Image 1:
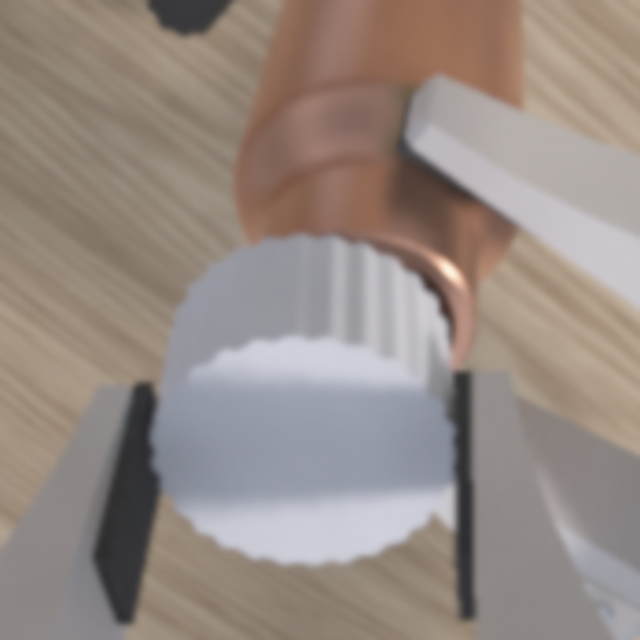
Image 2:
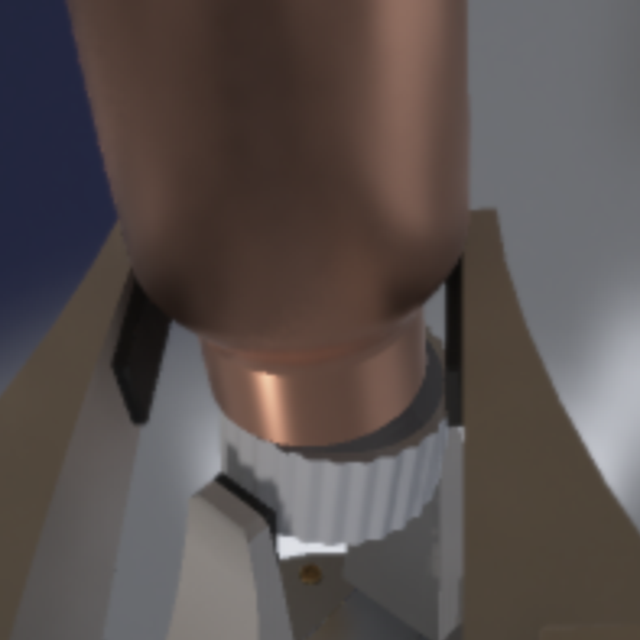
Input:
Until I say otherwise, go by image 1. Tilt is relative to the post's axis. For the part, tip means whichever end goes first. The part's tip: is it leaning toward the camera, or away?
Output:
away
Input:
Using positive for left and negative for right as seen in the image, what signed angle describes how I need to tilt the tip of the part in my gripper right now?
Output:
-4°
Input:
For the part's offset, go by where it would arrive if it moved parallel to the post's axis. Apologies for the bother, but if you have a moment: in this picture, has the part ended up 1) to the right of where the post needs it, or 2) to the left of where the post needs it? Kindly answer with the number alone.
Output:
2
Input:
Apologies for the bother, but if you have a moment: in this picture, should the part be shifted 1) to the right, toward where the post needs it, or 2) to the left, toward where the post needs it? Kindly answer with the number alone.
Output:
1
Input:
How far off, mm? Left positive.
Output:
5.6 mm
